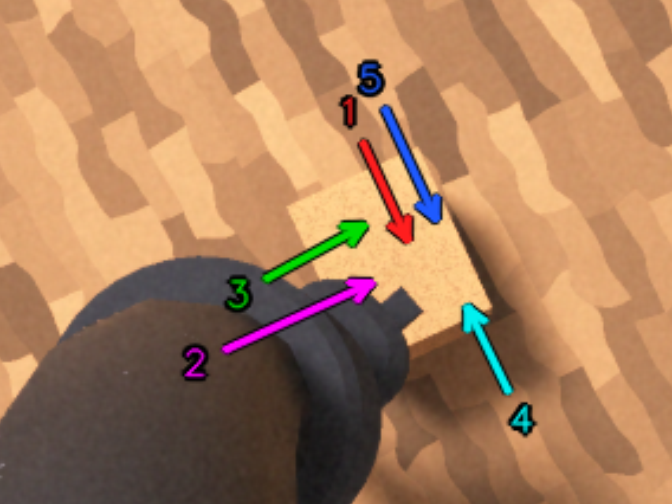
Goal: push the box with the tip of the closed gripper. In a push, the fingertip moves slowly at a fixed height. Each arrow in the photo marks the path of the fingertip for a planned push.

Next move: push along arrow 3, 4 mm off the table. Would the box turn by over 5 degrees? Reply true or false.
true
